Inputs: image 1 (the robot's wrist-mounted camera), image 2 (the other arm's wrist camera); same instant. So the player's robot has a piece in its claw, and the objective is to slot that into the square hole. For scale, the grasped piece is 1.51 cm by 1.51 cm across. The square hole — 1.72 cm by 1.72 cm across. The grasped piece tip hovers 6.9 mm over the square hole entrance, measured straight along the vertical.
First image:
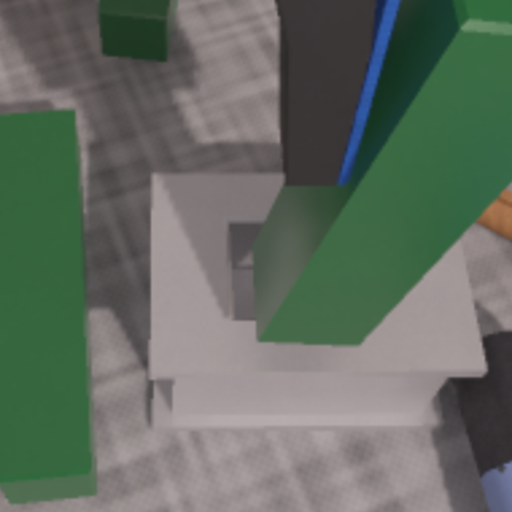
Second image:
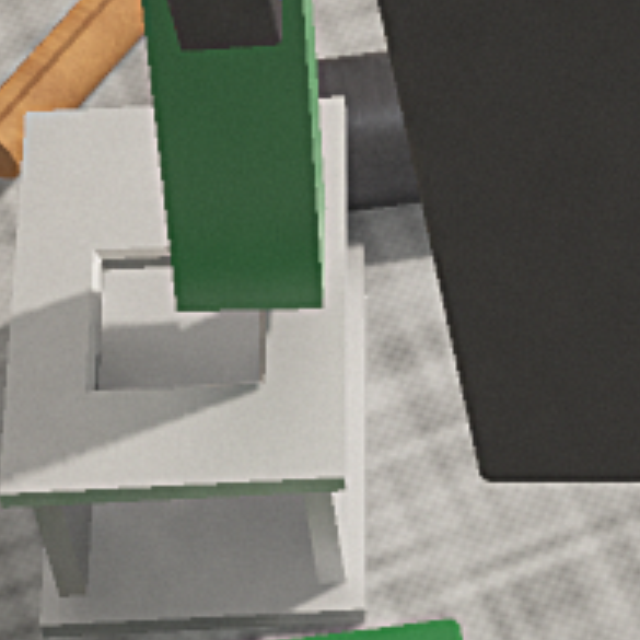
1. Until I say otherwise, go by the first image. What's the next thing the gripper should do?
Tilt the piece's upper end 9 degrees left, pivoting on its tip. Shift the piece 4 mm left and 8 mm to the far side. Then slide it straight in.
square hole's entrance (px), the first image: (285,266)
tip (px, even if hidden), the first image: (302,297)
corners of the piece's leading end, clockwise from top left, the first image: (255,252), (343,257), (352,344), (259,339)
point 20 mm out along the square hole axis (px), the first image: (300,201)
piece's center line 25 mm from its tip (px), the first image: (356,220)
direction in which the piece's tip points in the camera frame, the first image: [-0.16, 0.51, 0.84]
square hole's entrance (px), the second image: (177,316)
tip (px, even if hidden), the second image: (252,263)
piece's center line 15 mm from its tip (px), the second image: (243,157)
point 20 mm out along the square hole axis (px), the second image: (152,198)
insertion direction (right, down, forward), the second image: [0.01, 0.57, 0.82]
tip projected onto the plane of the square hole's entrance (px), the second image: (259,302)
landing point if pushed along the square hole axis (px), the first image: (297,316)
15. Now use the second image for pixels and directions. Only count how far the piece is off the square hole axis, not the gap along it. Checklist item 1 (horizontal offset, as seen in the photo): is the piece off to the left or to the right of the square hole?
Right
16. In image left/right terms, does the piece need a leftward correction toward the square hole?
Yes
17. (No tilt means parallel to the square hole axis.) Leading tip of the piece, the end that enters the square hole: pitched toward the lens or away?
Toward the lens
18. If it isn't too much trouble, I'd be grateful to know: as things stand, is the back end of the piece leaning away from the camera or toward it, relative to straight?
Away
